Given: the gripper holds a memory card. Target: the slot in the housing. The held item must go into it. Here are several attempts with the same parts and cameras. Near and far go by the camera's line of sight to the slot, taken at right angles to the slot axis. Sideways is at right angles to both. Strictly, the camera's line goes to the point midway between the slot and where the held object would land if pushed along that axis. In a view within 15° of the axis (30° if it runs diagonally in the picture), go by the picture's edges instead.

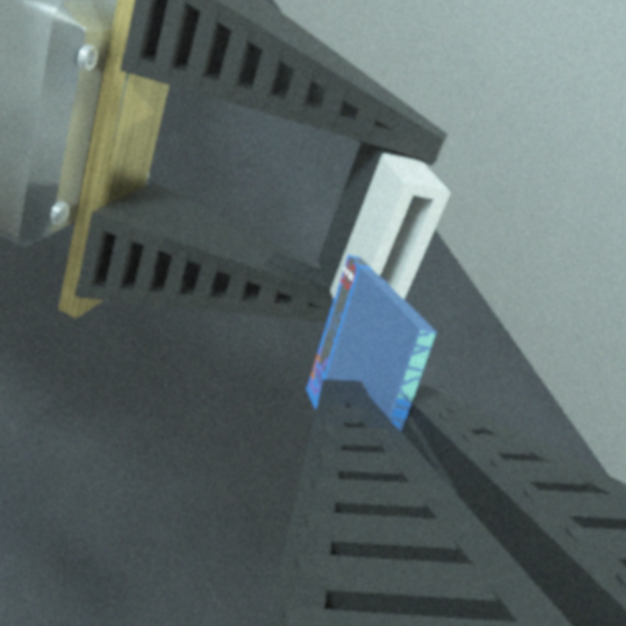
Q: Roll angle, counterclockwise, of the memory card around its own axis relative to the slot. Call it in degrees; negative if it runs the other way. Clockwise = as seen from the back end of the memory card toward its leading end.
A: 0
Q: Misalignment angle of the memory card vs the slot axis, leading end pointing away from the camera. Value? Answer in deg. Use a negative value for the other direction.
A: 9
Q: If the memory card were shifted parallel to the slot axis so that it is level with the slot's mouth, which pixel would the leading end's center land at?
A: (319, 290)
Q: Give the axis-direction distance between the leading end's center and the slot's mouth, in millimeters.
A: 11.1 mm

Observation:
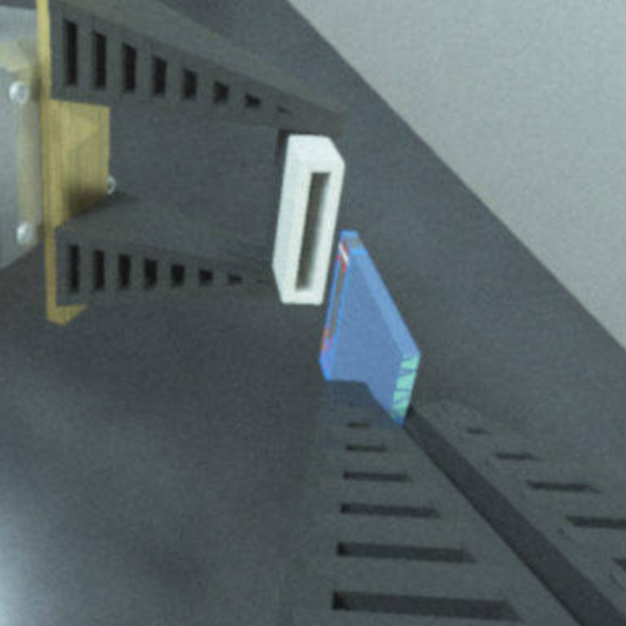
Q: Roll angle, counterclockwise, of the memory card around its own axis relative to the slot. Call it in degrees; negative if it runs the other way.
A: 0
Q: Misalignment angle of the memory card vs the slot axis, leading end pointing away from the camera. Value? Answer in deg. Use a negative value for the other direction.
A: 0
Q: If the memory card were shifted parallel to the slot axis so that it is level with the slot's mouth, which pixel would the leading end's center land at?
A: (311, 235)
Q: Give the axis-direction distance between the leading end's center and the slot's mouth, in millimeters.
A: 22.6 mm

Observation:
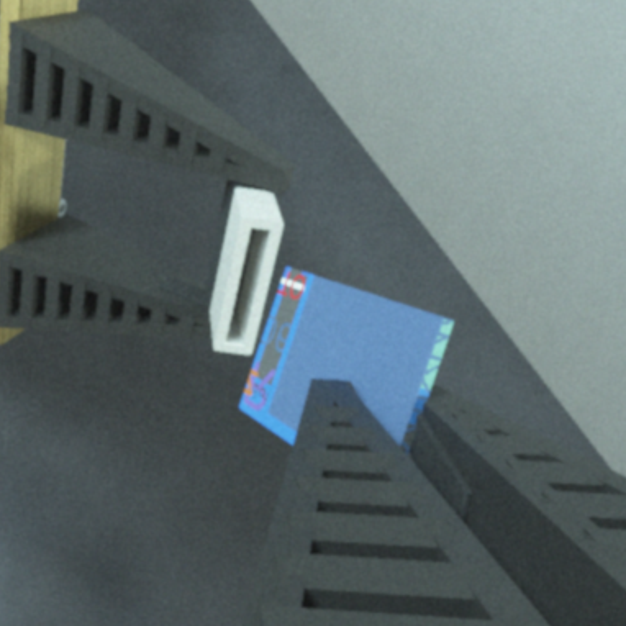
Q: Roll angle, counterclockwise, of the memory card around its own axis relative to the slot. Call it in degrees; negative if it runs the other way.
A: -16
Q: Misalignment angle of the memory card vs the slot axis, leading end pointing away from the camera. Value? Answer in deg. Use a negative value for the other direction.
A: 10
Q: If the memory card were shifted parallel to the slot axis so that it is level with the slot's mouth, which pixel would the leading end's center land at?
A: (252, 272)
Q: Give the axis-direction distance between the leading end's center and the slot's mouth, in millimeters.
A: 21.6 mm

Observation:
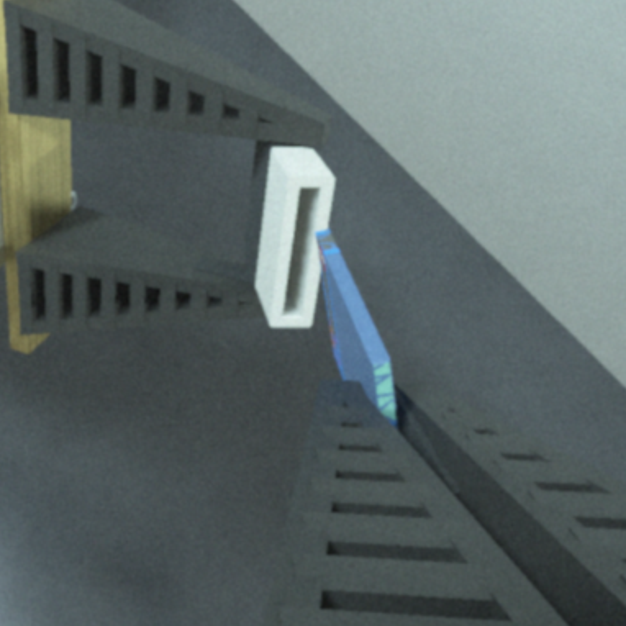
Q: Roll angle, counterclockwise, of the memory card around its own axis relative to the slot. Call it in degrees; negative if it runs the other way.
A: 16
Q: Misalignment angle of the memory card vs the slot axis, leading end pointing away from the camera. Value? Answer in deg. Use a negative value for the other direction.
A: 0
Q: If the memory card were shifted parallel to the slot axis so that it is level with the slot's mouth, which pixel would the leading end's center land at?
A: (311, 257)
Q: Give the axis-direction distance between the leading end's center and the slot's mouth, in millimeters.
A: 12.2 mm

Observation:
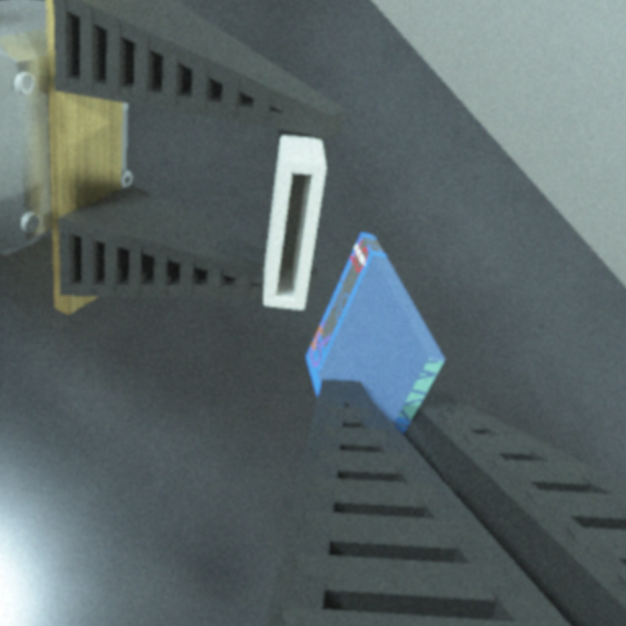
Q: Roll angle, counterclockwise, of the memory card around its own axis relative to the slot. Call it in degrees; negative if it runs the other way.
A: -13
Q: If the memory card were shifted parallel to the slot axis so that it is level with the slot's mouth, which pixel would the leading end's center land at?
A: (331, 246)
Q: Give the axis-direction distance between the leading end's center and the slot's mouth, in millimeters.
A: 18.4 mm

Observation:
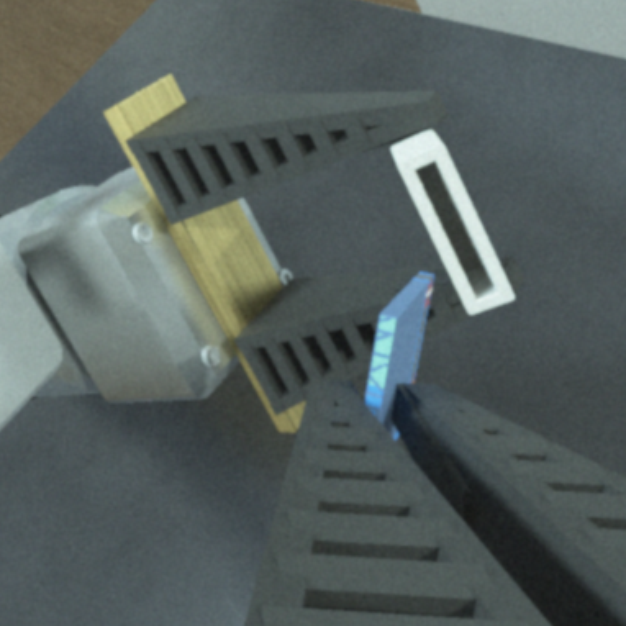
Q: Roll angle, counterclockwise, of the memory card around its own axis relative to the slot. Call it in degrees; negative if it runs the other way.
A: -32
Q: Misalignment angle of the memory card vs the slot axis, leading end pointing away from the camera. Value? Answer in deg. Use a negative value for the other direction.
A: 16
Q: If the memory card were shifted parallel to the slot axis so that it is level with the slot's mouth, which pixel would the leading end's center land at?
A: (405, 311)
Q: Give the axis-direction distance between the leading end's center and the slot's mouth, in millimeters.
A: 13.2 mm

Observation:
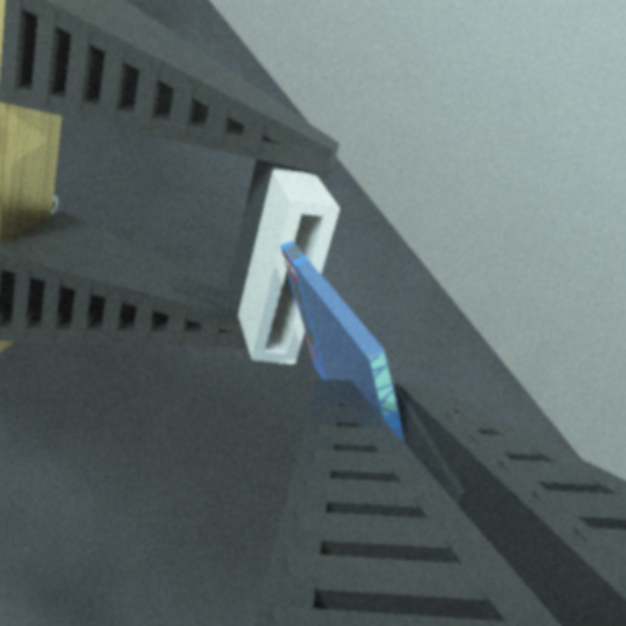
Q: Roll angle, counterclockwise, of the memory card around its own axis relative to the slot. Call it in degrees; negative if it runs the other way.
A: 27
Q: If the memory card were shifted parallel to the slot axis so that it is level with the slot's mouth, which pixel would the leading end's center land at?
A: (300, 298)
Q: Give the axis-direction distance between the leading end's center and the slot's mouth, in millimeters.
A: 2.4 mm

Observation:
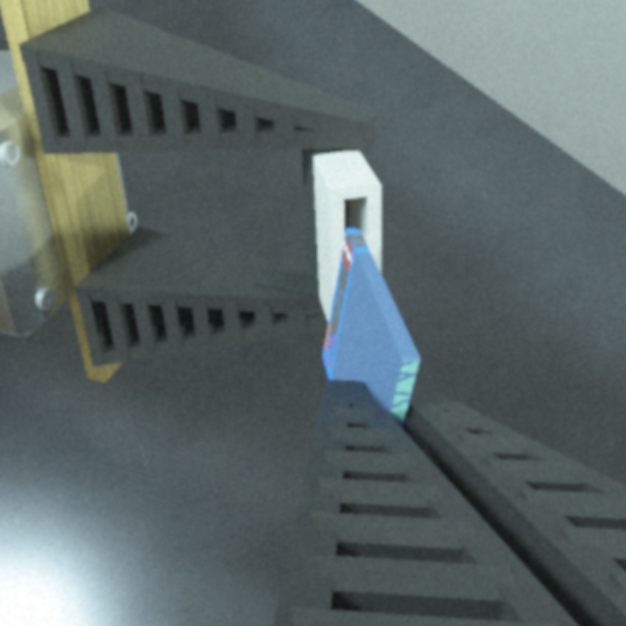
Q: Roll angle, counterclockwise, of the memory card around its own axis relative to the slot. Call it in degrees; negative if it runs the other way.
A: -10
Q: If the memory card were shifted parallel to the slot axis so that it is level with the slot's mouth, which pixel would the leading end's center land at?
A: (335, 282)
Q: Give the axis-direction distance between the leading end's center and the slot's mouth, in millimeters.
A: 3.8 mm
